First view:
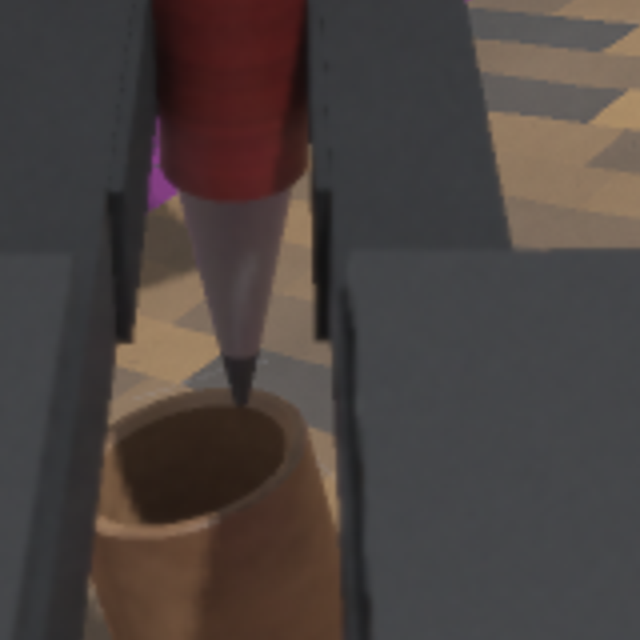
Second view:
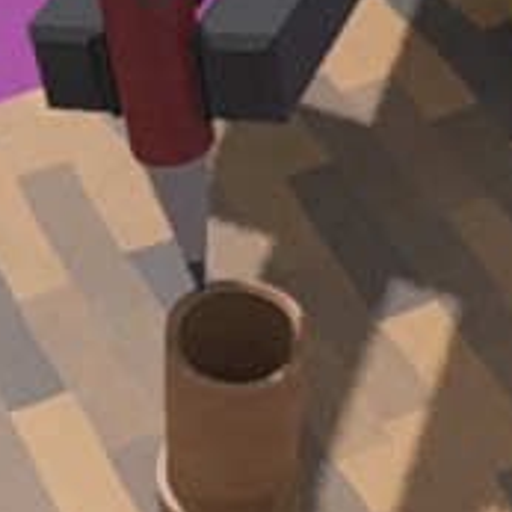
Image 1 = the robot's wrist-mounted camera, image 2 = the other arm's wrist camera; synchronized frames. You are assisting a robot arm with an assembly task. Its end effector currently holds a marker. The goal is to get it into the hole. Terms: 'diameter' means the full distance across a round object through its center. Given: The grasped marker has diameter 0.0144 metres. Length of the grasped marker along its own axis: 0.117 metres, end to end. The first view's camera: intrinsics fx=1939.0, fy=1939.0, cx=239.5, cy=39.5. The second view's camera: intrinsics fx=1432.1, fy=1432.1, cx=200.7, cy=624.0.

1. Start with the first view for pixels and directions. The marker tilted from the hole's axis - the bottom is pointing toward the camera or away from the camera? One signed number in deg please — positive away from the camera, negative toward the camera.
9.9
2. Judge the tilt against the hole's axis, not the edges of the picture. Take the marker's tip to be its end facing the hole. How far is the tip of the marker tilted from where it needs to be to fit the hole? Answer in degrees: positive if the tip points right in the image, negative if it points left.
-11.4°
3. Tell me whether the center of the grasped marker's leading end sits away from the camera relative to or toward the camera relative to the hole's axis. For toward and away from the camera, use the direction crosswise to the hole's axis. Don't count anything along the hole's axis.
toward
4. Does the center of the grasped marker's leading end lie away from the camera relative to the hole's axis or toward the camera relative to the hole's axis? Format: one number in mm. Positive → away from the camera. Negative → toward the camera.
-3.7
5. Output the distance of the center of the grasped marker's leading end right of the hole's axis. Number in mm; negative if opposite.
7.4
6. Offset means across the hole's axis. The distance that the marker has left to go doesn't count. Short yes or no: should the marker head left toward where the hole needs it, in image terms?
Yes
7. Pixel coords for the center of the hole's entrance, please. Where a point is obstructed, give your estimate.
(184, 456)
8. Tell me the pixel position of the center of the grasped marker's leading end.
(241, 402)
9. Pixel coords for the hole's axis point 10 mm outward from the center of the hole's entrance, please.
(160, 377)
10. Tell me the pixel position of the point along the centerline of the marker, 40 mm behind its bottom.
(231, 68)
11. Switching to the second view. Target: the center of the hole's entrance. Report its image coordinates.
(237, 332)
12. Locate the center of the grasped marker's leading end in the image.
(201, 288)
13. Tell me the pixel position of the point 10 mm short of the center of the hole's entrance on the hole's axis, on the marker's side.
(239, 295)
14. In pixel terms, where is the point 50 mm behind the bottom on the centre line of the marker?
(150, 26)
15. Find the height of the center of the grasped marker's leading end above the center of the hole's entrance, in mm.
6.4 mm
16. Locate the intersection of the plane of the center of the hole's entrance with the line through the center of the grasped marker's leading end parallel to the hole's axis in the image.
(200, 312)
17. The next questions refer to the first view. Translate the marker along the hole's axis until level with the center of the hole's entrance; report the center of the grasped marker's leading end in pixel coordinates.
(256, 453)
